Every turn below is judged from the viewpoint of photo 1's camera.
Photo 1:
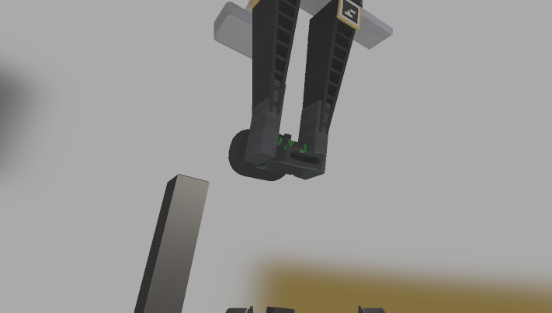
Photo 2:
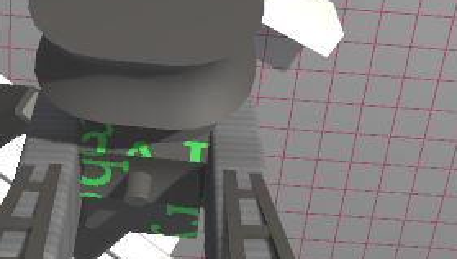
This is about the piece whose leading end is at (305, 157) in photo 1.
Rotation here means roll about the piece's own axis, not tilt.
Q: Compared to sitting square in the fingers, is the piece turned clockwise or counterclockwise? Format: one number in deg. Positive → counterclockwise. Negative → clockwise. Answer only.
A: 5

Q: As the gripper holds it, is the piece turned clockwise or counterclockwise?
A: Counterclockwise

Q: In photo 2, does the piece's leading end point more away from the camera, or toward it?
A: Away

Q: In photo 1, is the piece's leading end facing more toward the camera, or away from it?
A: Toward
